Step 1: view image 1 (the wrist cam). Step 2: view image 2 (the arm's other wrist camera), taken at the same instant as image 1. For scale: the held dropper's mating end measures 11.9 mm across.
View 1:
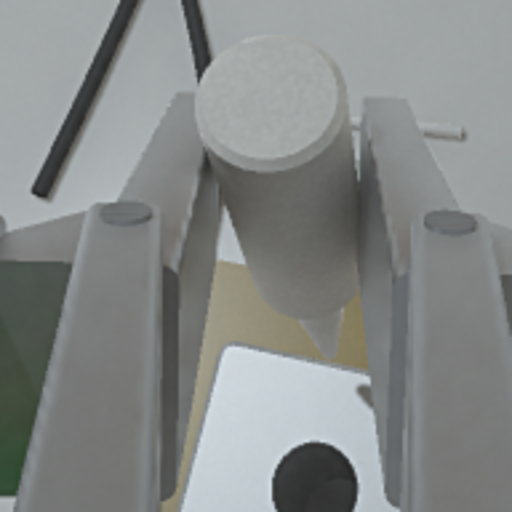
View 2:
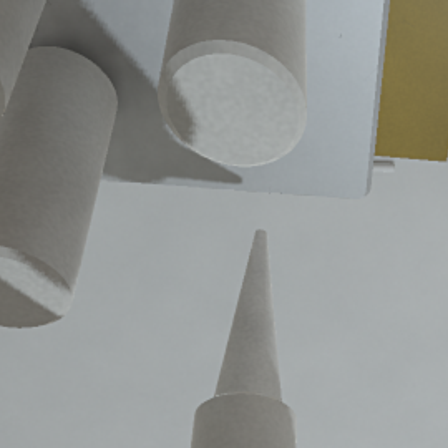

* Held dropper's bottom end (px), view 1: [329, 352]
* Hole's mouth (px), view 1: [314, 488]
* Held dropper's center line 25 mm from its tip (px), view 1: [318, 303]
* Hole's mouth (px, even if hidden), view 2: [257, 106]
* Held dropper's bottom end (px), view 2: [261, 233]
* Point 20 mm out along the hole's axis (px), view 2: [254, 174]
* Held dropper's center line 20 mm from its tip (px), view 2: [255, 312]
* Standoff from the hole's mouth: 13.0 mm
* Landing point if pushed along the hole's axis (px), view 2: [262, 191]
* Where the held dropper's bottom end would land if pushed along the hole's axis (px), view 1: [338, 369]
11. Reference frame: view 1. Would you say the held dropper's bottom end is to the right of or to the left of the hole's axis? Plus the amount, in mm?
4.5 mm right
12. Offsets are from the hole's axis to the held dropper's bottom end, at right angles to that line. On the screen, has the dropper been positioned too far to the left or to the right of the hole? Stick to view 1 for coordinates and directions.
It has been positioned too far to the right.
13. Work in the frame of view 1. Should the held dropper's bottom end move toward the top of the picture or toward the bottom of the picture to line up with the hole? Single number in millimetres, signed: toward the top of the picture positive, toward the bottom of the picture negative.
-19.3
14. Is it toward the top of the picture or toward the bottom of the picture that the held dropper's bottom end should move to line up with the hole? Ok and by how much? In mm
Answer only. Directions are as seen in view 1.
19.3 mm down
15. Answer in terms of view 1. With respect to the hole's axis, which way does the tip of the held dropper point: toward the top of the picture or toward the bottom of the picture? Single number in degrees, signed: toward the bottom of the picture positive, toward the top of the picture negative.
3
